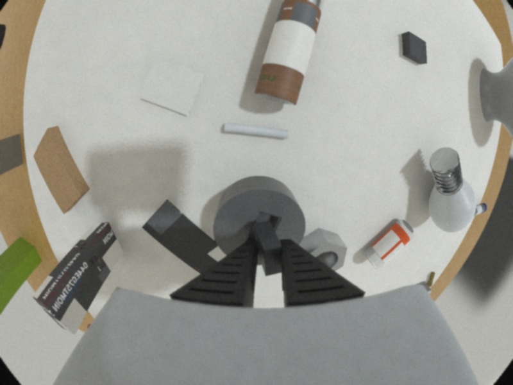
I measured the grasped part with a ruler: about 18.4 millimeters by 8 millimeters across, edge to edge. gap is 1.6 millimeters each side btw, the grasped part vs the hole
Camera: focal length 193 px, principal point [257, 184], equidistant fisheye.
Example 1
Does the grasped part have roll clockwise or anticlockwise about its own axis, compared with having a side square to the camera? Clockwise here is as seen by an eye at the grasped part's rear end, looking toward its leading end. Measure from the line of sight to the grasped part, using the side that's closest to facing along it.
clockwise
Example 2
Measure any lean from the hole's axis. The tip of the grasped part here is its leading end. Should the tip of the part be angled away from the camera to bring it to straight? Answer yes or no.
yes
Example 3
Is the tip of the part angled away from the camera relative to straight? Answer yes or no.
no
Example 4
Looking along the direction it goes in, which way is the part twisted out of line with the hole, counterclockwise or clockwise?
It's twisted 24° counterclockwise out of line.
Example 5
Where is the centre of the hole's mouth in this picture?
[262, 232]
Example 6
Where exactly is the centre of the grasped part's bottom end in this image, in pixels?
[262, 235]
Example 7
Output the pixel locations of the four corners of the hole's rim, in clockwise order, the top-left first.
[259, 213], [279, 218], [264, 248], [246, 244]
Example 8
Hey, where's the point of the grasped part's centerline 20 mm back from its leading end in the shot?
[273, 262]
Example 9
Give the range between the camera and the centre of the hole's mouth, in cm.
10.5 cm
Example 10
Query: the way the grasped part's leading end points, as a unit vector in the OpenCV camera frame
[-0.21, -0.40, 0.89]
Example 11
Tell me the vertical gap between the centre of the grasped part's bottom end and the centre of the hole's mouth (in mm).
2.9 mm
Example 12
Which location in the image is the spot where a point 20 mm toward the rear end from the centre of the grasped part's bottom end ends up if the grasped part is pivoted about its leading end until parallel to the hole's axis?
[266, 261]
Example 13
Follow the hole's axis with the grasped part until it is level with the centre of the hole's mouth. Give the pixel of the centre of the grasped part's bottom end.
[262, 232]
